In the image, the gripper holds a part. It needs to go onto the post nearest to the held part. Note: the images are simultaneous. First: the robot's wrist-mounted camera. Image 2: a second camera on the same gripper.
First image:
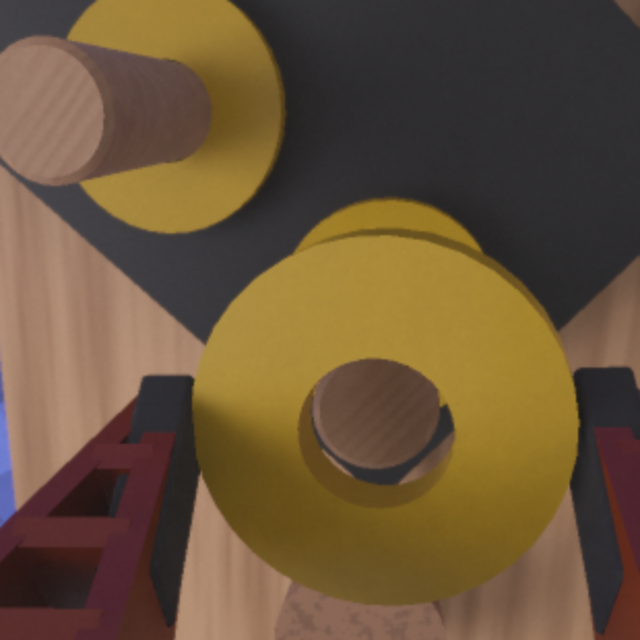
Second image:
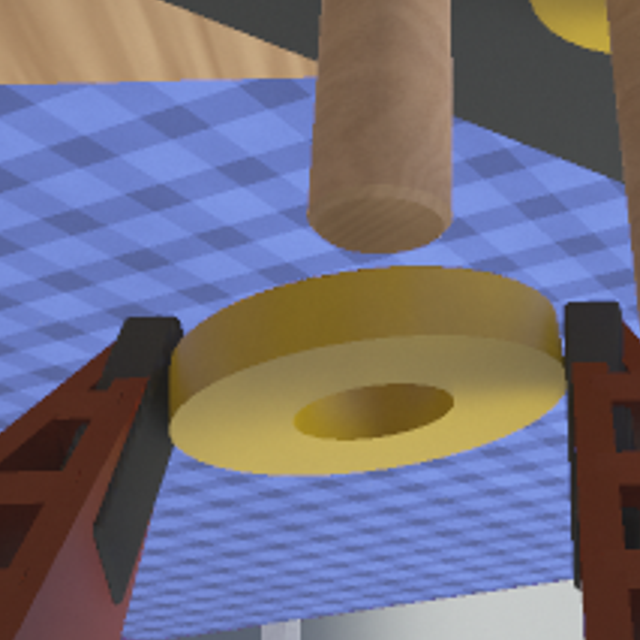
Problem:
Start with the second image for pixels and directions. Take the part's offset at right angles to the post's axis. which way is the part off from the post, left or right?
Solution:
left
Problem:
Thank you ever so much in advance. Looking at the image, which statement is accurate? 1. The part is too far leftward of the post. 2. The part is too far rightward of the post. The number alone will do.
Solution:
1
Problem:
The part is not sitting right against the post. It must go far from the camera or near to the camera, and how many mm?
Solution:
Near to the camera, by 3.3 mm.
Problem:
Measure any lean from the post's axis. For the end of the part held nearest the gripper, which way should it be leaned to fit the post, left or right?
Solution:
left
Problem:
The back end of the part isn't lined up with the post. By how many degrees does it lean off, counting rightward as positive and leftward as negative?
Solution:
+6.3°
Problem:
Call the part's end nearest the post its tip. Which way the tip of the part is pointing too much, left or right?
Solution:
It points too much to the left.
